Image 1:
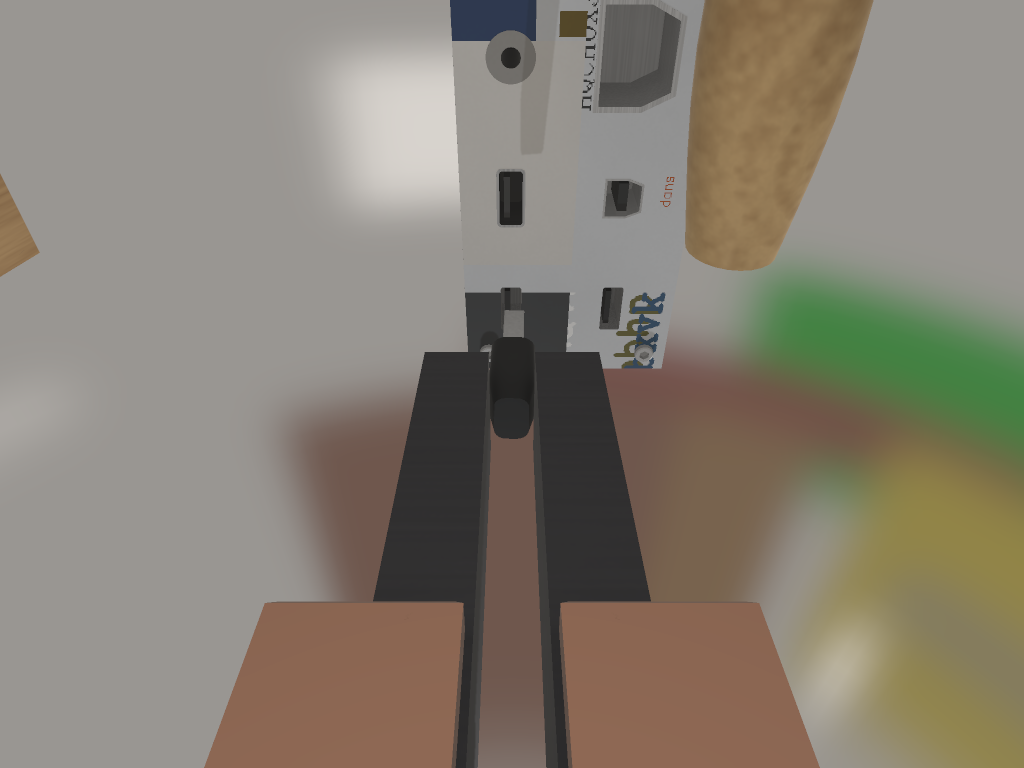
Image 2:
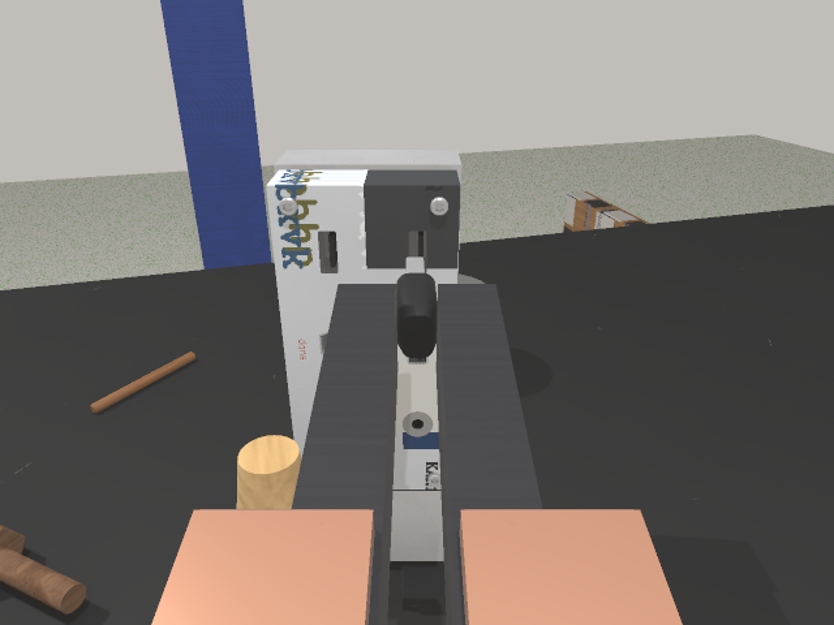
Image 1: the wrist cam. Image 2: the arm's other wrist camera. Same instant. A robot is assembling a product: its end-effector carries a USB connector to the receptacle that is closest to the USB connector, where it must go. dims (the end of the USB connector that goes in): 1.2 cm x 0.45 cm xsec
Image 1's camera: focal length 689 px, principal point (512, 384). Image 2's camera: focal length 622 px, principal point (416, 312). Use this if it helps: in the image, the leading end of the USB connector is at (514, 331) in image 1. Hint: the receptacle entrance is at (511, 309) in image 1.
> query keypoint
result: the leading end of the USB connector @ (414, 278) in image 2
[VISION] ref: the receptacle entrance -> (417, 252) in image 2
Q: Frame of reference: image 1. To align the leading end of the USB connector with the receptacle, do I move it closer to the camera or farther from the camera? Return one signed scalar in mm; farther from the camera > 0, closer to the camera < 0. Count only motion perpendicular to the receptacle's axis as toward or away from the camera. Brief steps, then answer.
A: Image 1: tip at (514, 331), receptacle at (511, 309)
Image 2: tip at (414, 278), receptacle at (417, 252)
Let g be the gap along the axis, d the offset away from image 1's camera, and s the offset to the right in image 1
s ≈ 0.8 mm
In image 1 it looks 5.2 mm out along the axis: 0.56 g + 0.83 d = 5.2
In image 2 it looks 6.6 mm out along the axis: 0.36 g - 0.93 d = 6.6
Solving: g = 12.6 mm, d = -2.2 mm
Final answer: 2.2
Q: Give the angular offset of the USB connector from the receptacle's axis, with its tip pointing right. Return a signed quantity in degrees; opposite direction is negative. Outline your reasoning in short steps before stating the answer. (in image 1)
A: Tip at (514, 331)
30 mm back along its center line: (511, 416)
If it were straight, that would be at (514, 419)
The difference has a component of 3.3 px left
At about 5.02 px/mm, that's 3.3 / 5.02 = 0.7 mm
Its back end leans asin(0.7 / 30) = 1° that way, so its tip points right
Final answer: 1
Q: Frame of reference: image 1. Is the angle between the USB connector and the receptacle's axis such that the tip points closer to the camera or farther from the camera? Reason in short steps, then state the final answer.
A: If it were straight, the USB connector would be seen about 36° from end-on
It's seen about 34° from end-on
Its back end leans 36 - 34 = 2° closer to the camera, so its tip points farther from the camera
Final answer: farther
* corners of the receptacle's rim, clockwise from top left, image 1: (500, 287), (521, 287), (520, 329), (501, 329)
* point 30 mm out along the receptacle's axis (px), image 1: (510, 387)
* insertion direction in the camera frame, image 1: [0.00, -0.64, 0.76]
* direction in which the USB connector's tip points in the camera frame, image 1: [0.02, -0.62, 0.78]
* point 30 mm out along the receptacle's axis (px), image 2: (417, 298)
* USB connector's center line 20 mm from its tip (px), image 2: (416, 314)
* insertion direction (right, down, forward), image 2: [0.00, -0.44, 0.90]
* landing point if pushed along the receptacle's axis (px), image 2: (415, 260)
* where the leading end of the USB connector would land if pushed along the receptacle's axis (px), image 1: (514, 301)
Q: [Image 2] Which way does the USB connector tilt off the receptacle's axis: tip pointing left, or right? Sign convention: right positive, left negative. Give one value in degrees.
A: -1
